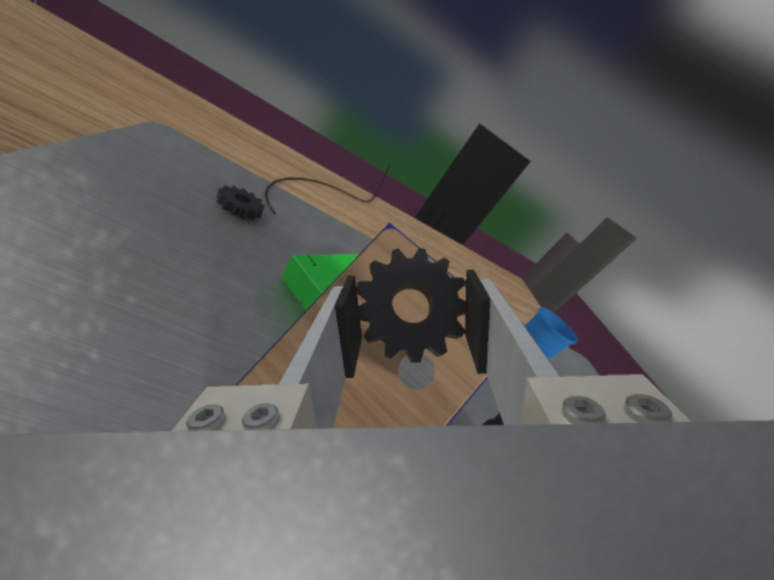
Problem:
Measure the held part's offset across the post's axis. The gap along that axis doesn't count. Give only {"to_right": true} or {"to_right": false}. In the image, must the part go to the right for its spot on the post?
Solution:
{"to_right": true}

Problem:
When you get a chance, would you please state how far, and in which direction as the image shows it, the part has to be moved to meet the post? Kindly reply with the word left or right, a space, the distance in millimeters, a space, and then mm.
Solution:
right 1.9 mm

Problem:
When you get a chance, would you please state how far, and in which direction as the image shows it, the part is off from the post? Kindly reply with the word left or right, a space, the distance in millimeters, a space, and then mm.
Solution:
left 1.9 mm

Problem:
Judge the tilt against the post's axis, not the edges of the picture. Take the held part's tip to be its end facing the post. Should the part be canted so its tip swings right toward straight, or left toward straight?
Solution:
Right

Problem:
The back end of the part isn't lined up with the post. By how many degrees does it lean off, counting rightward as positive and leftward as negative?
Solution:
+5°

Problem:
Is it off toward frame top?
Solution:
Yes

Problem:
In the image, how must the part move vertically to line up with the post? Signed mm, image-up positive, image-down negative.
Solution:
-19.9 mm

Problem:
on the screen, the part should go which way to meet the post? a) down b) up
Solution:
a
